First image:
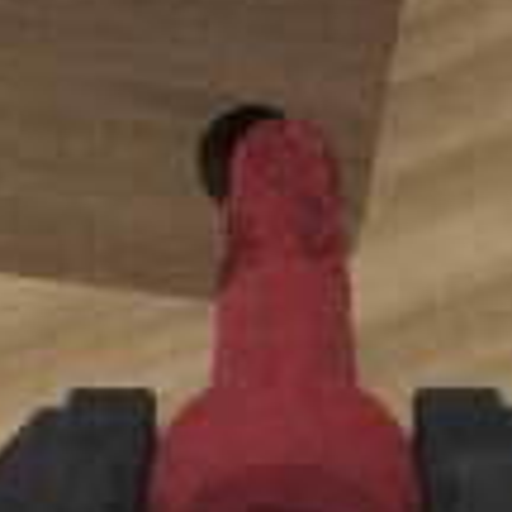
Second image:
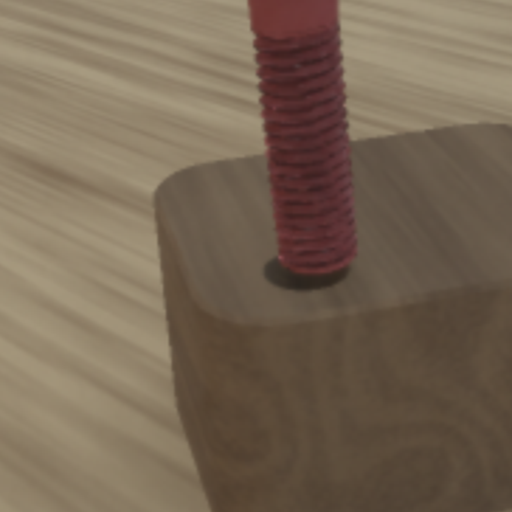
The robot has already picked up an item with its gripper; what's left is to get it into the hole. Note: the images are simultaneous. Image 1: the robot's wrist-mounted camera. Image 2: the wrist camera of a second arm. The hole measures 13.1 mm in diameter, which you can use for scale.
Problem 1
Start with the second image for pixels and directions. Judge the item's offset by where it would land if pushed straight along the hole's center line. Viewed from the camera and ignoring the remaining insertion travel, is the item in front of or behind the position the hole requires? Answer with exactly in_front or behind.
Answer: in_front
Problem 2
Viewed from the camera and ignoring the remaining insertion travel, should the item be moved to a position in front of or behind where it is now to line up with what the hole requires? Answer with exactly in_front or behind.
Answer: behind
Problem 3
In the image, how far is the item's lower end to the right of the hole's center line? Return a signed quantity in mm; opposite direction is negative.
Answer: +1.9
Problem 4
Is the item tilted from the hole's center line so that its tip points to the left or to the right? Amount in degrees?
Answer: 3.7° right
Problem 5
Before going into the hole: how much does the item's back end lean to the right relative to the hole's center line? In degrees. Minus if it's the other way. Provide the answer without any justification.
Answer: -3.7
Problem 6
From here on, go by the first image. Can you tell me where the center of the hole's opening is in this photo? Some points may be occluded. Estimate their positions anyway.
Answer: (254, 161)
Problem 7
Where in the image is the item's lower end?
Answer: (284, 166)
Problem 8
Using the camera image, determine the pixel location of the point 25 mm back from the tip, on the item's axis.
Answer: (284, 269)
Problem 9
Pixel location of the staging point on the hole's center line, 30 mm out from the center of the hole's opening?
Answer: (252, 266)
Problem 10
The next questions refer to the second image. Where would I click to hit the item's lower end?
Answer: (318, 255)
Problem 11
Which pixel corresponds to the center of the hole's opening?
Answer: (306, 269)
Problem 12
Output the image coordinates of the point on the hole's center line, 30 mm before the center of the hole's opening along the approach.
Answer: (299, 72)
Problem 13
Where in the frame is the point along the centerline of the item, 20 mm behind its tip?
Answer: (305, 126)
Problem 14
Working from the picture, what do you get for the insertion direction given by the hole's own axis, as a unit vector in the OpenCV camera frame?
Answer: [0.06, 0.81, 0.58]
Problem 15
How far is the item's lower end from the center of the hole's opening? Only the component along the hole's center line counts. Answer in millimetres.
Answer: 3.6 mm
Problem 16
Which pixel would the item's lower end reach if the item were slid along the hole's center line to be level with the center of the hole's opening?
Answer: (319, 277)
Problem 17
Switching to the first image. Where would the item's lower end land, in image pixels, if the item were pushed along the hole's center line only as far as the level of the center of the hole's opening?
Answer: (284, 156)
